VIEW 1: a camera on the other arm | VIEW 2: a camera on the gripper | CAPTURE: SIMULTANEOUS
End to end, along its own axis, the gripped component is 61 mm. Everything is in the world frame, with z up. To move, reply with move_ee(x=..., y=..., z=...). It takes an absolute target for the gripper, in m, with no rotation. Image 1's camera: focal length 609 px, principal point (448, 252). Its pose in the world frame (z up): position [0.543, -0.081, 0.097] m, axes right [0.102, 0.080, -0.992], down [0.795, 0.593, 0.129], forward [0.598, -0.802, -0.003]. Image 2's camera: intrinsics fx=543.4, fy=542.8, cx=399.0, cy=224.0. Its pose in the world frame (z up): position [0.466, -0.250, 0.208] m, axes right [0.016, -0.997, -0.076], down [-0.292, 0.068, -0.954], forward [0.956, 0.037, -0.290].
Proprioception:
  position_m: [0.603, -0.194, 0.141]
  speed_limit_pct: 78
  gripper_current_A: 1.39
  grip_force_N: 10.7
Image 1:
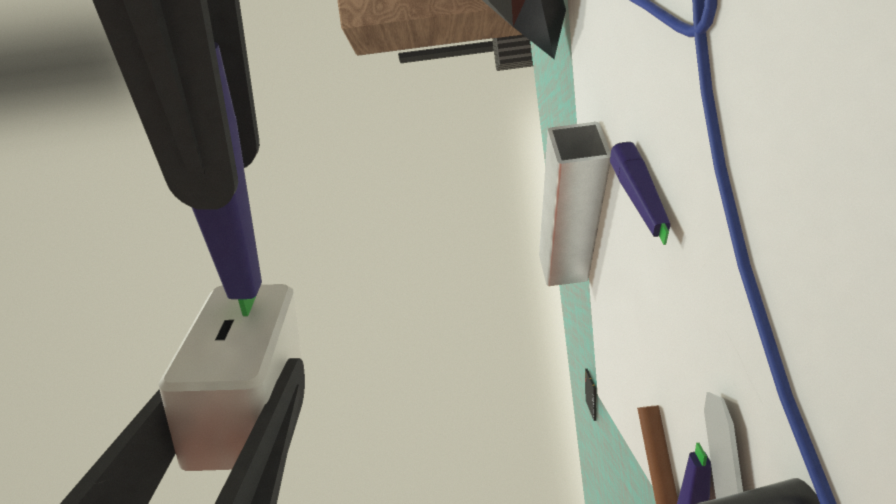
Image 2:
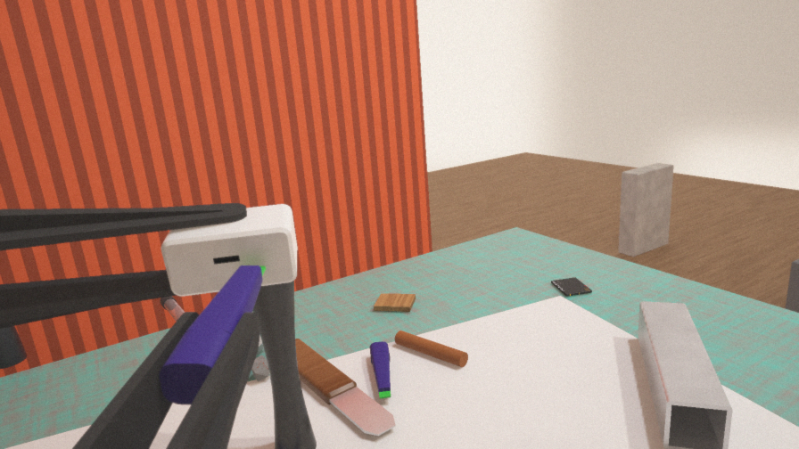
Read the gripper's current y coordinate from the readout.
-0.194 m
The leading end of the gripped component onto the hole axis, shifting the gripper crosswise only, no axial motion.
move_ee(x=0.601, y=-0.186, z=0.145)
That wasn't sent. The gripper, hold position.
move_ee(x=0.603, y=-0.194, z=0.141)
